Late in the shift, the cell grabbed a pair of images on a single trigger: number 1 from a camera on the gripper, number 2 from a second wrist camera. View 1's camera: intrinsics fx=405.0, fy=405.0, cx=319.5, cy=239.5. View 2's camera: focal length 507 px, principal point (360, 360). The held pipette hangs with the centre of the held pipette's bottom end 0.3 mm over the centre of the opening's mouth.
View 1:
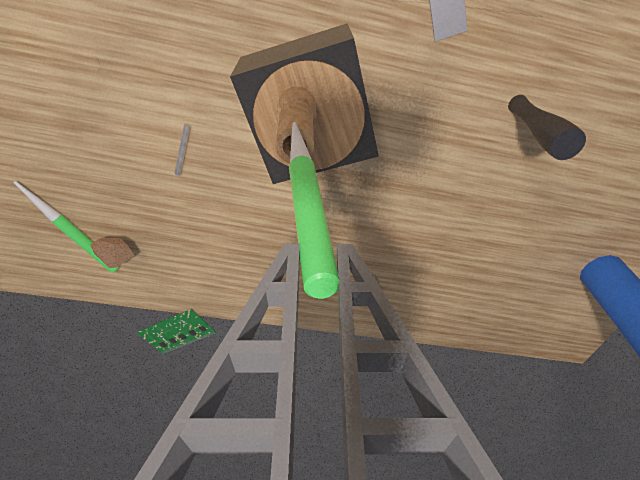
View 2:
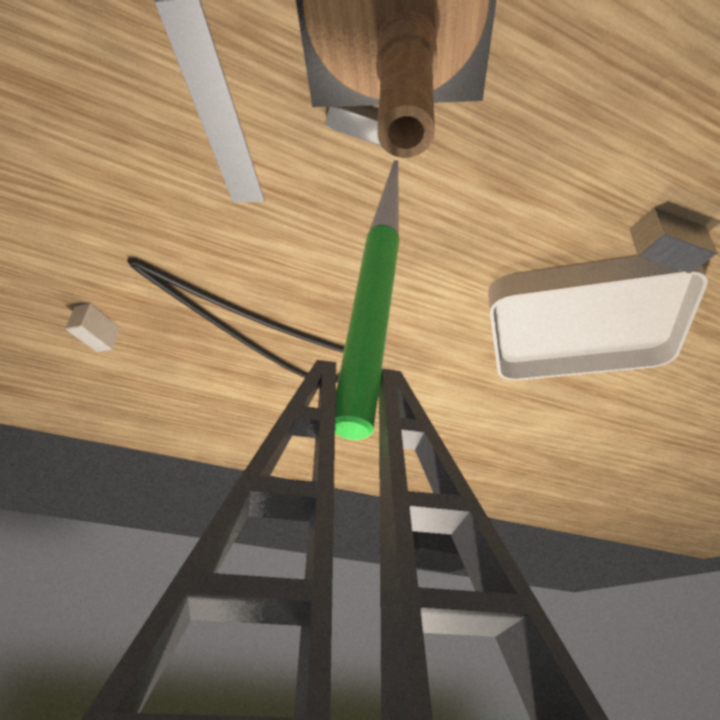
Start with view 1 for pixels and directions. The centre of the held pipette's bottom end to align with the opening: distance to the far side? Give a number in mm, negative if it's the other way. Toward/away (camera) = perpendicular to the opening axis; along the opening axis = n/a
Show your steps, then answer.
View 1: tip at (294, 123), opening at (294, 146)
View 2: tip at (395, 162), opening at (406, 132)
Let g be the gap along the axis, d the offset away from view 1's camera, and s the offset to the right in view 1
s ≈ -0.8 mm
In view 1 it looks -10.7 mm out along the axis: 0.41 g + 0.91 d = -10.7
In view 2 it looks 9.6 mm out along the axis: 0.55 g - 0.78 d - 0.3 s = 9.6
Solving: g = 0.2 mm, d = -11.9 mm
So: 11.9

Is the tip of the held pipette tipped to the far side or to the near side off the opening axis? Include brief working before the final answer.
If it were straight, the held pipette would be seen about 21° from end-on
It's seen about 24° from end-on
Its tail end leans 24 - 21 = 3° to the far side, so its tip points to the near side
So: near side

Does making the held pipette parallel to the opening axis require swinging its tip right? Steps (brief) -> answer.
Tip at (294, 123)
50 mm back along its center line: (303, 177)
If it were straight, that would be at (291, 171)
The difference has a component of 12.7 px right
At about 2.53 px/mm, that's 12.7 / 2.53 = 5.0 mm
Its tail end leans asin(5.0 / 50) = 6° that way, so its tip points left
So: yes

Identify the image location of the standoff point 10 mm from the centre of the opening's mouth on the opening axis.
(294, 154)

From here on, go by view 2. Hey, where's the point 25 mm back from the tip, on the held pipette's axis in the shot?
(388, 204)

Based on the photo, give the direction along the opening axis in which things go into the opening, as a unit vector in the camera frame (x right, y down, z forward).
[0.05, -0.84, 0.53]

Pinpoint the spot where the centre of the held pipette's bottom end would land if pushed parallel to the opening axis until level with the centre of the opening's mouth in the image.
(395, 161)

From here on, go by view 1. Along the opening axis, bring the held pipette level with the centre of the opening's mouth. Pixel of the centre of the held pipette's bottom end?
(294, 123)

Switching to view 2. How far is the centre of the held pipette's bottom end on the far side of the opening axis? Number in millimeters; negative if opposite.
11.4

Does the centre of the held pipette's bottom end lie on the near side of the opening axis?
no

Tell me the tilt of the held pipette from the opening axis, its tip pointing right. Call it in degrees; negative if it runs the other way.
5

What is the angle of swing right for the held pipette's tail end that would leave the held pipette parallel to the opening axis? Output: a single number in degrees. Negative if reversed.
5
